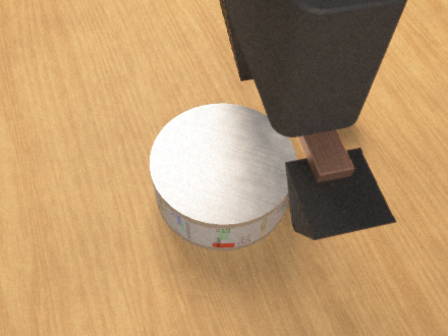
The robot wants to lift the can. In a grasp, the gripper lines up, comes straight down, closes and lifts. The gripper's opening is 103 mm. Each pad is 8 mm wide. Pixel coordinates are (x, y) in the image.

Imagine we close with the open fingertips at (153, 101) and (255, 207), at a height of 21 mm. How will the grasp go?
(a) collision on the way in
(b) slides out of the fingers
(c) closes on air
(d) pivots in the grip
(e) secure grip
a
